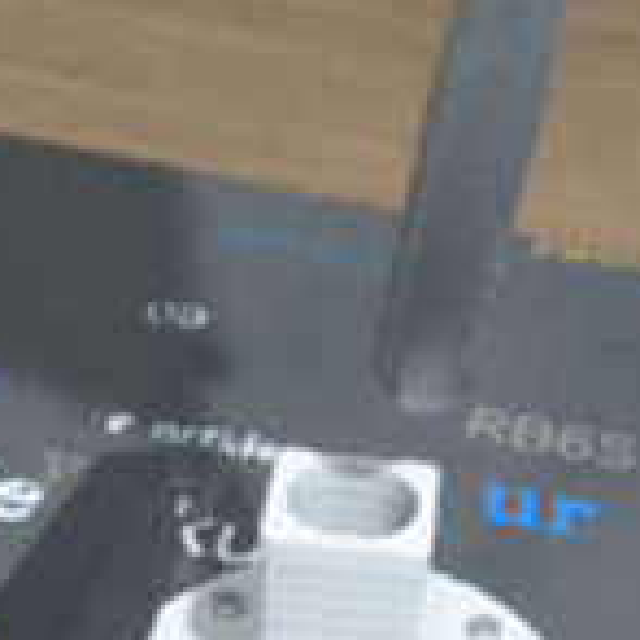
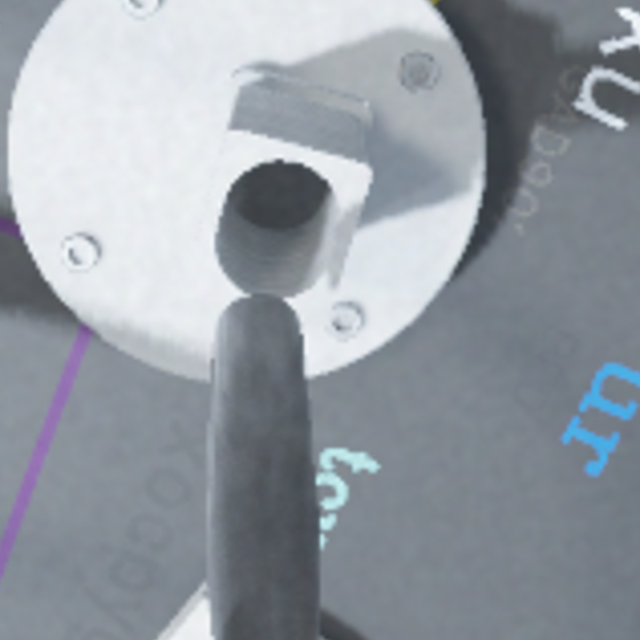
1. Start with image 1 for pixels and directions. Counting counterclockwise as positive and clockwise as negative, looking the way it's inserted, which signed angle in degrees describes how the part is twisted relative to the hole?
7°

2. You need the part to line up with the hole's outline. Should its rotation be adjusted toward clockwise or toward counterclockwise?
It should be adjusted toward clockwise.

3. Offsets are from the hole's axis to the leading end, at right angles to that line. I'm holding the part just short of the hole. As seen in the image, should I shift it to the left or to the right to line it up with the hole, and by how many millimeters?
To the left, 7.4 mm

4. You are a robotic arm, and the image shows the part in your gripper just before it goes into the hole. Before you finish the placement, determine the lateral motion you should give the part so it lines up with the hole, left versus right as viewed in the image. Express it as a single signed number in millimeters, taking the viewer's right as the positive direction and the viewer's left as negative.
-7.4 mm

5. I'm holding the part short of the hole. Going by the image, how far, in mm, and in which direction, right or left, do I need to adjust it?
7.4 mm, left

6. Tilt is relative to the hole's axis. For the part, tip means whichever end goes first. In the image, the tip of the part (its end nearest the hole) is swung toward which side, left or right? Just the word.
left

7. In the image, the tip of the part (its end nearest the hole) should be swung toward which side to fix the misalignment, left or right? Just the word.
right

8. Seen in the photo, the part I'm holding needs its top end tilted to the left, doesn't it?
Yes

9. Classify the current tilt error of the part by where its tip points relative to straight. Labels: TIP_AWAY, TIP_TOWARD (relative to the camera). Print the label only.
TIP_TOWARD
